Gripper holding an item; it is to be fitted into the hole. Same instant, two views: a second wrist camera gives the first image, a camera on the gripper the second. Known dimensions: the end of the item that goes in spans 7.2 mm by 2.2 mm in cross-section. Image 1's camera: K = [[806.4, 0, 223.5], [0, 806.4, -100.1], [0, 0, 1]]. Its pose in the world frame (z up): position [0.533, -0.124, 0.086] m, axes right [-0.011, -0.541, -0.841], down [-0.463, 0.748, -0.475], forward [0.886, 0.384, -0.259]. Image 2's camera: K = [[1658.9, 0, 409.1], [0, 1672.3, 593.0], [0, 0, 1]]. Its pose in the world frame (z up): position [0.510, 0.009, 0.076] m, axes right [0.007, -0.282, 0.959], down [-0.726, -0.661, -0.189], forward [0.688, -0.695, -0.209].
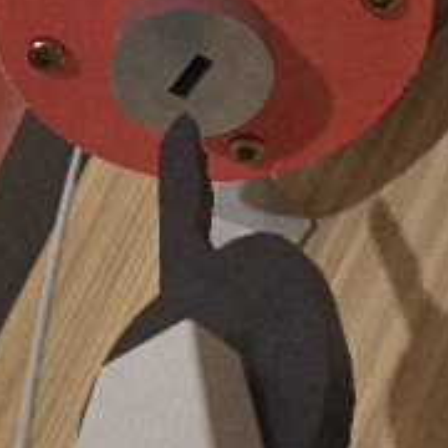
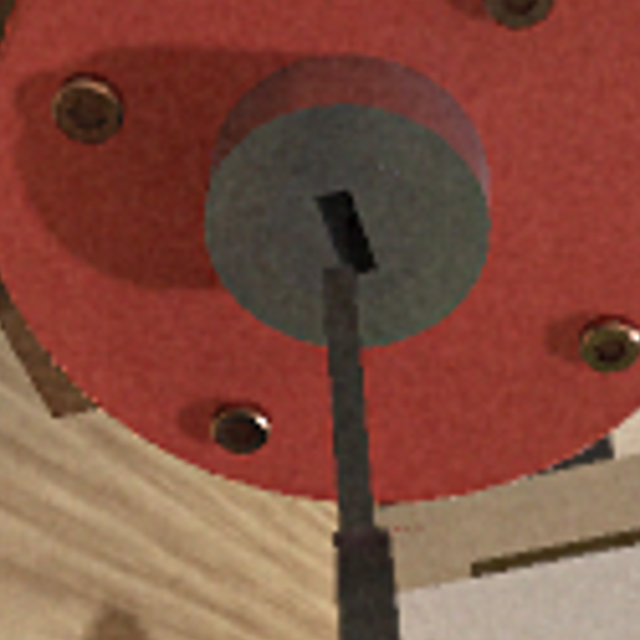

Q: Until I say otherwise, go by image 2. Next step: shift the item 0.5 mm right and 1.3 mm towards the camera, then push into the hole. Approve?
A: Not yet. That move goes the wrong way. Tilt the item's tail end 6 deg left and 9 deg towards the camera, pivoting on its tip. Twist it 17 deg counterclockwise, as seen from its tail end. Move the item 0.5 mm right and 1.3 mm away from the camera. Then push it straight in.
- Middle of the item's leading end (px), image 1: (184, 121)
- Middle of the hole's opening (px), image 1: (191, 76)
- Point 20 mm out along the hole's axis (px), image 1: (186, 191)
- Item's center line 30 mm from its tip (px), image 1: (196, 301)
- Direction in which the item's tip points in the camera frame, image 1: [-0.08, -0.30, 0.95]
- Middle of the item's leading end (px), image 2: (337, 277)
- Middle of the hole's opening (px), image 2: (347, 233)
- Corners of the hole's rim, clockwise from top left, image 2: (314, 196), (349, 188), (378, 269), (345, 277)
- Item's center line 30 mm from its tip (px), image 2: (362, 616)
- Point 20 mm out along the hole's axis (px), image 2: (337, 400)
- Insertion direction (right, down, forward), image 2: [0.01, -0.73, 0.69]
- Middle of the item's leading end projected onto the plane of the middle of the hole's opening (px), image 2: (341, 219)
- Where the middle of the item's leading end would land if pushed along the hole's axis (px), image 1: (186, 83)
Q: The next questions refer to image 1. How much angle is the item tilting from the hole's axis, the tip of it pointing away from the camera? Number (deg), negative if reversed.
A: 10
